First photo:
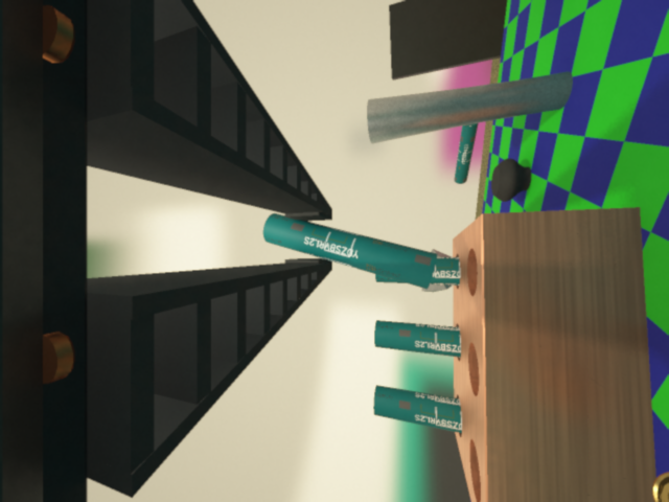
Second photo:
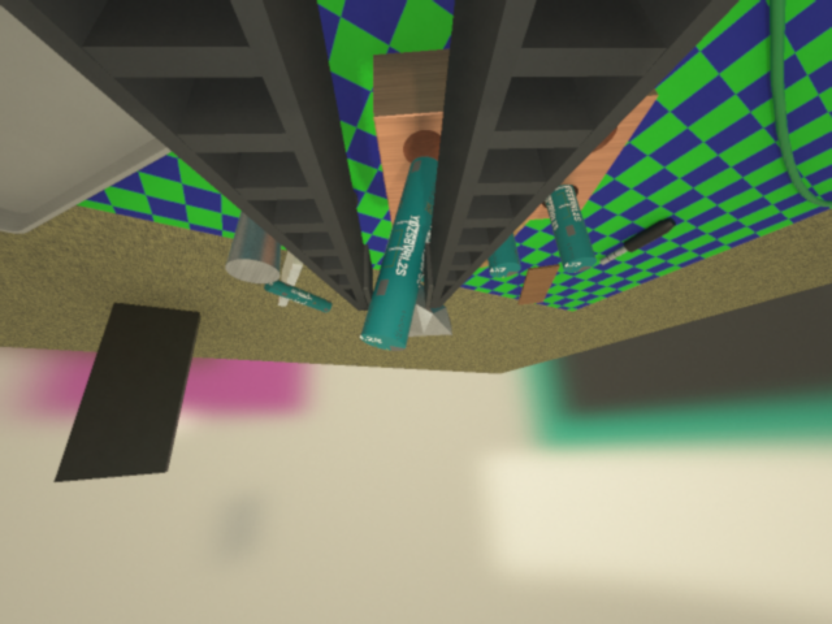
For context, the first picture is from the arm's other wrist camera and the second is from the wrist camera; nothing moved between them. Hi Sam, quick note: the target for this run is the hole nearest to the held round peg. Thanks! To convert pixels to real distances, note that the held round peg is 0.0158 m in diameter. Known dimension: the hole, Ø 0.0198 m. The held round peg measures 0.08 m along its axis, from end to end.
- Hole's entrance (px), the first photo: [471, 272]
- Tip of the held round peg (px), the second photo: [427, 172]
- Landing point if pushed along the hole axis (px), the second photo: [424, 146]
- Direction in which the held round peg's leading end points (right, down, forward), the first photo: [0.92, 0.26, -0.28]
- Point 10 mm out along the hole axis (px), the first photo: [445, 271]
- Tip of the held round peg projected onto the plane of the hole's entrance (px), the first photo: [472, 272]
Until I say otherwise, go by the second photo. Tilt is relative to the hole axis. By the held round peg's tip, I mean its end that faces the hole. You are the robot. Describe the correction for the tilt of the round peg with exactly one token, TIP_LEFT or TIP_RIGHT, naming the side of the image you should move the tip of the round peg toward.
TIP_LEFT
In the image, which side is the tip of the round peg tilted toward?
Right
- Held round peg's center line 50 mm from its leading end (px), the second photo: [402, 268]
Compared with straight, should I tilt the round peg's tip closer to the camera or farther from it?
Closer to the camera.
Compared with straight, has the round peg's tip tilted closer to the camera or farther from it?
Farther from the camera.
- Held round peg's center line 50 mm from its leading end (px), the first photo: [325, 242]
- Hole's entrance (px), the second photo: [424, 149]
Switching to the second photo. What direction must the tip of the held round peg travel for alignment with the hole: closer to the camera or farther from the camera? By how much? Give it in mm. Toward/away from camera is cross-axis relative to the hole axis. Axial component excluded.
Farther, 1.6 mm
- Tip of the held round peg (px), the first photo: [431, 271]
